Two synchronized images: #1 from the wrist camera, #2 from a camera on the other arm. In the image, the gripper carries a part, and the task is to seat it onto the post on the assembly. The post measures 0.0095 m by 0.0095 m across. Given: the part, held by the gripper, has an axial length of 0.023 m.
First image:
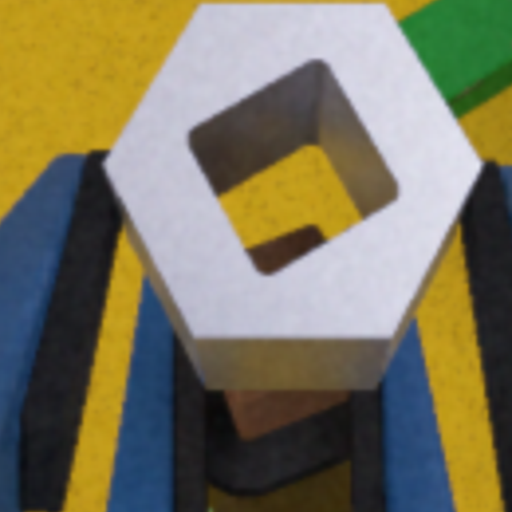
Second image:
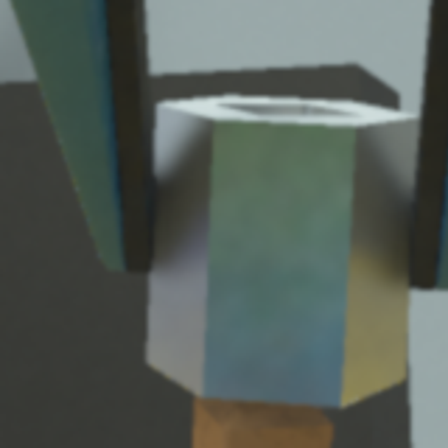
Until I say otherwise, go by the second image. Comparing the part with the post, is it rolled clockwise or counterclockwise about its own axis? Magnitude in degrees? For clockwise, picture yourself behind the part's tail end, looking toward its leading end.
9 degrees counterclockwise
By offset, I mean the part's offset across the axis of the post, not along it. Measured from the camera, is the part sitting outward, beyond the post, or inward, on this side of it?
Outward
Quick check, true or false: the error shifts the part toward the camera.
False
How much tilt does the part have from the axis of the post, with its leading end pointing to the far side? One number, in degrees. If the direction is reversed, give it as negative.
0
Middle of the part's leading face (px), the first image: (290, 238)
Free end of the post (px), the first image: (277, 307)
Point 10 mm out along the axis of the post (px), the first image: (277, 281)
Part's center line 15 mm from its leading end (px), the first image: (292, 193)
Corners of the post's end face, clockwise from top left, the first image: (205, 272), (310, 231), (351, 342), (244, 384)
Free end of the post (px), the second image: (263, 388)
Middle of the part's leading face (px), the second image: (275, 373)
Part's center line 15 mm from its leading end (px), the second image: (283, 203)
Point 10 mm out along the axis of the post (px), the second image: (268, 272)
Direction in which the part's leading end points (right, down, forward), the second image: [-0.04, 1.00, 0.08]
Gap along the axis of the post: 0.1 mm
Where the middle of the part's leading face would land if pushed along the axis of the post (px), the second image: (275, 374)
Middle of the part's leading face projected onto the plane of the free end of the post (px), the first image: (290, 239)
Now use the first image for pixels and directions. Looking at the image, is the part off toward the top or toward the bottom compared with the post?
It's off toward the top of the image.
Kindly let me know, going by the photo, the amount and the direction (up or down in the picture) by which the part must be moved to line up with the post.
Down, 4.5 mm
